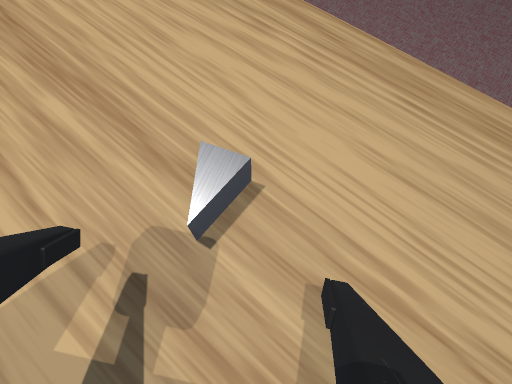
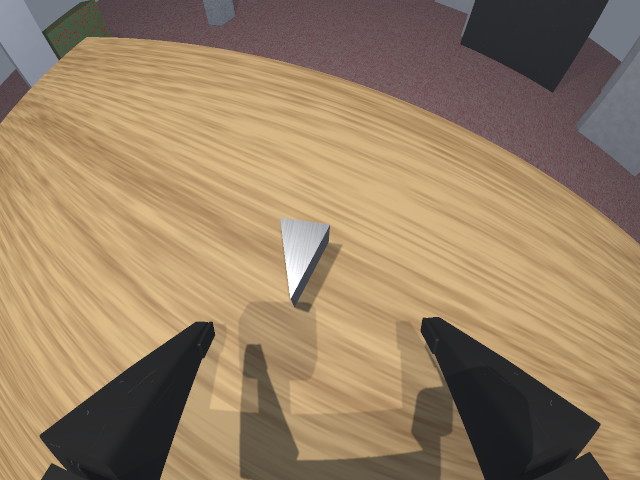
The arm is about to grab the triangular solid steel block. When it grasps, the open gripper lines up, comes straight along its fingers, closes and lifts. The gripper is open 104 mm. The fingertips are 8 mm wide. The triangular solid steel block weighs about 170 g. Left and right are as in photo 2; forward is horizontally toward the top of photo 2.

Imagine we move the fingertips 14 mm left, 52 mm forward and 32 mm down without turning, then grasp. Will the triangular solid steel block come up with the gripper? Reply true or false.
true
